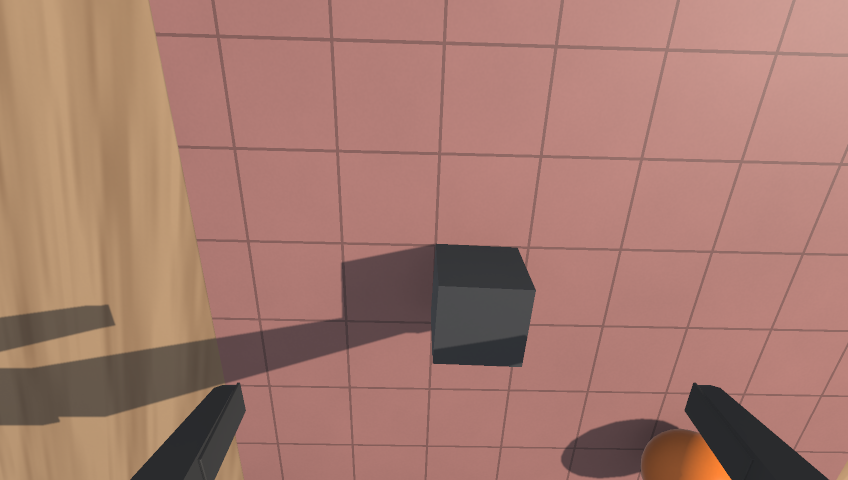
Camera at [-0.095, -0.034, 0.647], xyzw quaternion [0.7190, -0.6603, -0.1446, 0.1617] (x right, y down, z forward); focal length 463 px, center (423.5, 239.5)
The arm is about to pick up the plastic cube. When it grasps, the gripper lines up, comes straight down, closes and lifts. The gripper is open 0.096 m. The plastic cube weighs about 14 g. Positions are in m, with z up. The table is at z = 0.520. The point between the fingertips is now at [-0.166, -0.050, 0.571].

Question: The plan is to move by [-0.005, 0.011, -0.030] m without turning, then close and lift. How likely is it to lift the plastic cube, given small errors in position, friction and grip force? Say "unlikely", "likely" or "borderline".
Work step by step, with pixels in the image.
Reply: Open fingertips: [243, 326] and [588, 326]
Their height above the table: 0.021 m
Way in: clear.
The fingers overlap it by 0.004 m from their tips.
Width at the pads: 0.025 m
Once gripped, the pads press on it head-on.
Weight: about 14 g
Center of mass: [477, 302], 0.003 m horizontally from the middle of where it's gripped
The pads can hold that.
Answer: likely
